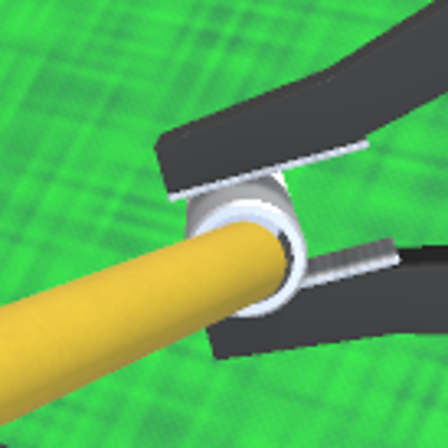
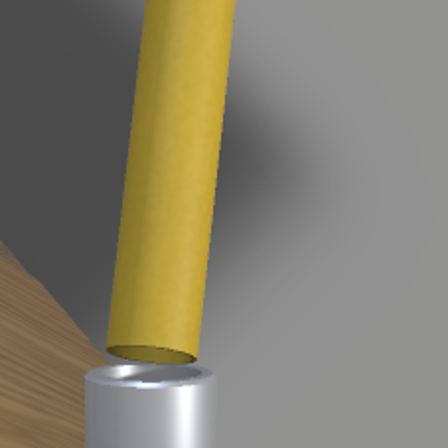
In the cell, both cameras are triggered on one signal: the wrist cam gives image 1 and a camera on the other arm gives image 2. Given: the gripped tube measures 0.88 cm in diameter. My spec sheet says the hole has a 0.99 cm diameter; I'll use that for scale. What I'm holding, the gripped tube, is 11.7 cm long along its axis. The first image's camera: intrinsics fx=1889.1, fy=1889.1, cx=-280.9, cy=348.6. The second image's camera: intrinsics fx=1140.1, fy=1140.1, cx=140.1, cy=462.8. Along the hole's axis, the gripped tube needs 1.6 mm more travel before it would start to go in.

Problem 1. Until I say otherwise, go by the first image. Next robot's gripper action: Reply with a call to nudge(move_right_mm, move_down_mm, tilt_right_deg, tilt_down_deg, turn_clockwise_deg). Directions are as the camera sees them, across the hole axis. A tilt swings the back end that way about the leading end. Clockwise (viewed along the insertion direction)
nudge(0.2, 0.0, 20, 0, 0)
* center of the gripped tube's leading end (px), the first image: (244, 262)
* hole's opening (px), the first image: (245, 260)
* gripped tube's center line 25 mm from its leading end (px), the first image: (158, 298)
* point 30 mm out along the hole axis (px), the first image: (252, 314)
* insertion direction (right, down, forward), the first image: [0.24, -0.21, 0.95]
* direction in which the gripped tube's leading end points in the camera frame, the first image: [0.55, -0.18, 0.81]
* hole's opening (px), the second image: (150, 372)
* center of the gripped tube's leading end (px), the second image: (151, 355)
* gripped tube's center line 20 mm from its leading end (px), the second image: (173, 153)
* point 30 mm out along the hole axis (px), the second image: (151, 41)
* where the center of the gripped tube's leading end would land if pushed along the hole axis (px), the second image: (151, 371)
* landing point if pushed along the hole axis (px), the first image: (243, 259)
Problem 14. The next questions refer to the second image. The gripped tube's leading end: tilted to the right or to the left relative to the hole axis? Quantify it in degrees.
6.1 degrees left
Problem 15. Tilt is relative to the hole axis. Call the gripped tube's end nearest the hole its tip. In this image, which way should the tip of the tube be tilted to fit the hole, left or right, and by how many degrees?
Right, 6.1 degrees
